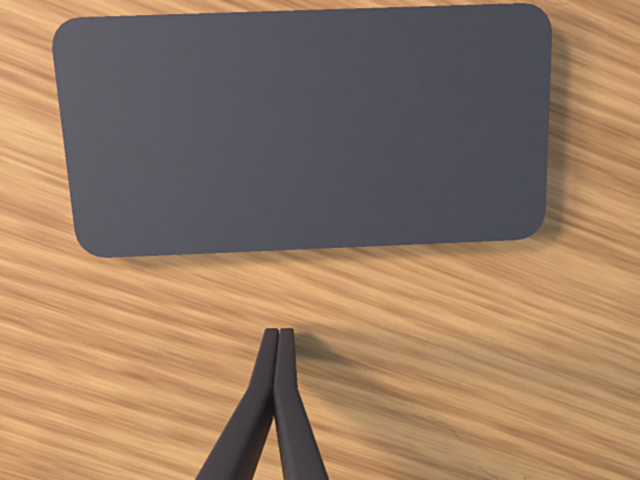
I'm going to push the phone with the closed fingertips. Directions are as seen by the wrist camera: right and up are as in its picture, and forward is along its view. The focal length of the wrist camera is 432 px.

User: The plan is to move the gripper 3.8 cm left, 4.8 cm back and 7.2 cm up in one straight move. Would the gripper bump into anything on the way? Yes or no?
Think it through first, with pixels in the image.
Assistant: Path of the gripper's tip: (279, 344) to (98, 88)
Height above the table: 0.4 cm to 4.0 cm
Nothing is in the way.
Answer: No

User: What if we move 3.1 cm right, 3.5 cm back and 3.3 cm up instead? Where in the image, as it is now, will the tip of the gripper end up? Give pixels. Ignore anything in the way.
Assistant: (383, 250)
